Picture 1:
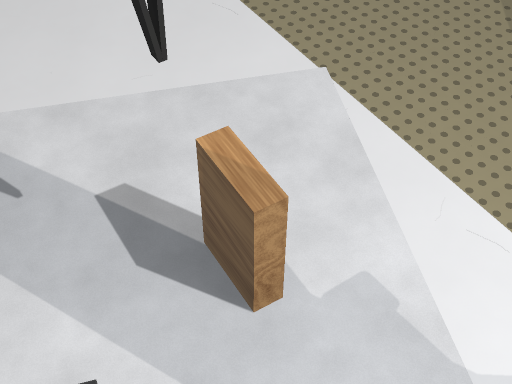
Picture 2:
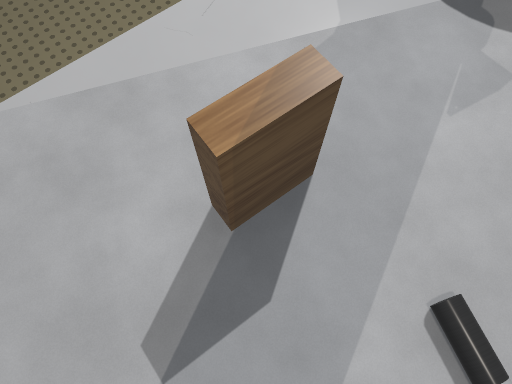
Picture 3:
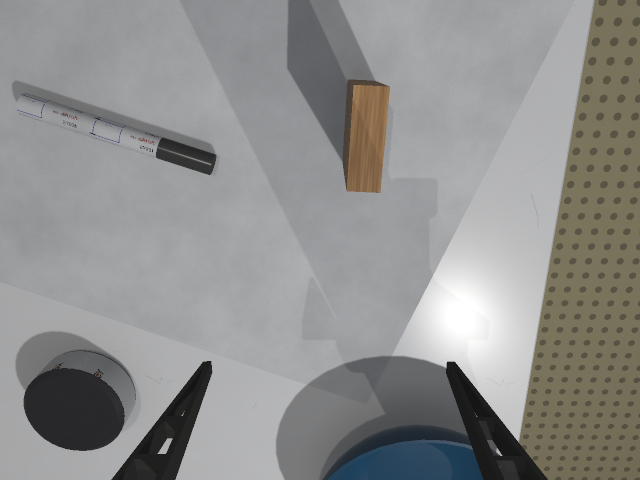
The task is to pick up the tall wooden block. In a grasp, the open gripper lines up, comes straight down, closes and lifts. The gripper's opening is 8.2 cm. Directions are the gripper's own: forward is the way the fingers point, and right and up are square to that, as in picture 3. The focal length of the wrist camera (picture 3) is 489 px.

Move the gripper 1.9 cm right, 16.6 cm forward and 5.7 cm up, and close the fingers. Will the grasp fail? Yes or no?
No
